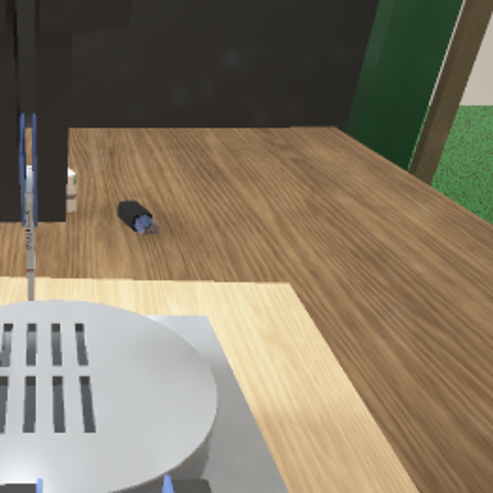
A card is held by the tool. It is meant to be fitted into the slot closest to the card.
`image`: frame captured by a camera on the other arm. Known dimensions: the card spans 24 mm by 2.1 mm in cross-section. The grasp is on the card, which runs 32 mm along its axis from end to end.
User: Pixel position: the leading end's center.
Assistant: [31, 281]

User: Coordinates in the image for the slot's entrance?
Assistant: [31, 343]

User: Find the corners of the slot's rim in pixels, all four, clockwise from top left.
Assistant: [27, 323], [36, 323], [36, 365], [26, 365]

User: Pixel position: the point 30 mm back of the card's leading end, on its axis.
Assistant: [29, 185]

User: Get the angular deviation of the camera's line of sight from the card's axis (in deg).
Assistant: 62 deg

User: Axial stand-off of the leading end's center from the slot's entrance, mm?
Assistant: 22.8 mm

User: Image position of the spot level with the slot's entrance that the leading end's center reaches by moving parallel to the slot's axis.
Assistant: [32, 343]
